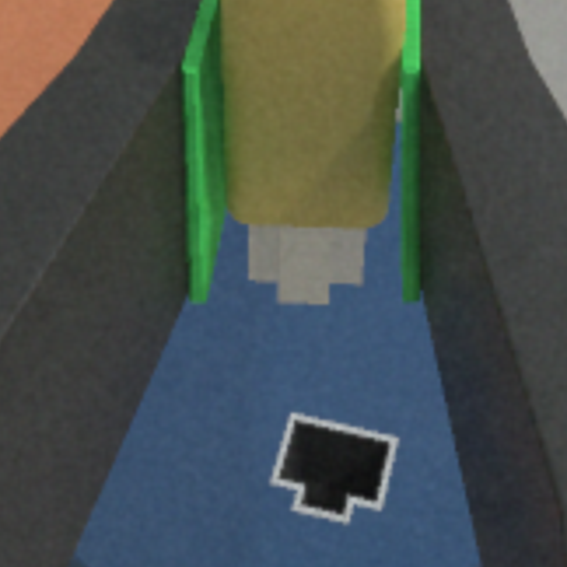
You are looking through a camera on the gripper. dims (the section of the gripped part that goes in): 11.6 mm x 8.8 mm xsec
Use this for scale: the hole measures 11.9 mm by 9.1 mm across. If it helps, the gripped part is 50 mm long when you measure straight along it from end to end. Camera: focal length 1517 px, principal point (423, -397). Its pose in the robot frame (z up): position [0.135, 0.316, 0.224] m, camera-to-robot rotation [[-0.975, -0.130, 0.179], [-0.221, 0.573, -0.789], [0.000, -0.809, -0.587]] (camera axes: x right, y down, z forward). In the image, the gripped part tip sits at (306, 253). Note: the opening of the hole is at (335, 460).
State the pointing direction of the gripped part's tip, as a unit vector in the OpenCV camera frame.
[-0.07, 0.80, 0.60]

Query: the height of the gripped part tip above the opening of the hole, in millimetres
39.4

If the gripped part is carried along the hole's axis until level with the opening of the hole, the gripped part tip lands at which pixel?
(321, 437)

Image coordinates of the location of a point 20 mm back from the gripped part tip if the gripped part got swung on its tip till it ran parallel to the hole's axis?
(297, 137)

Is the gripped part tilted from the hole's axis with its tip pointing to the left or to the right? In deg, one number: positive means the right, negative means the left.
-4

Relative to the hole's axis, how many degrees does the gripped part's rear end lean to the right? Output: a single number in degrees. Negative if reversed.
+4

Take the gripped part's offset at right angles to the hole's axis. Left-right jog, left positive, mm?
-1.3 mm

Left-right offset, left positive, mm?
1.3 mm

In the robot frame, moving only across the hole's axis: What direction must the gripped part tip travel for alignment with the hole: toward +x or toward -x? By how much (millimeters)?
2.2 mm -x

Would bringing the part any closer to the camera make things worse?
No

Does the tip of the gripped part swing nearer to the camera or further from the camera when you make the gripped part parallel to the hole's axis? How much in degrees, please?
1° nearer

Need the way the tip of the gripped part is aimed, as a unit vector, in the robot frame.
[0.07, 0.00, -1.00]

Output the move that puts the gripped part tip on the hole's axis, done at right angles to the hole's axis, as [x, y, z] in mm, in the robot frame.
[-2.2, 2.2, 0.0]

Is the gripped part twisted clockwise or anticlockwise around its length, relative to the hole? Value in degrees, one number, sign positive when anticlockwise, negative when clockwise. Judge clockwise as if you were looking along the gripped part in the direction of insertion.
+13

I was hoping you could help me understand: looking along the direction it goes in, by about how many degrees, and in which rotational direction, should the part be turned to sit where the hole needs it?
13° clockwise

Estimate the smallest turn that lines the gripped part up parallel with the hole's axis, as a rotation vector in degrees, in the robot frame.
[0, 4, 0]
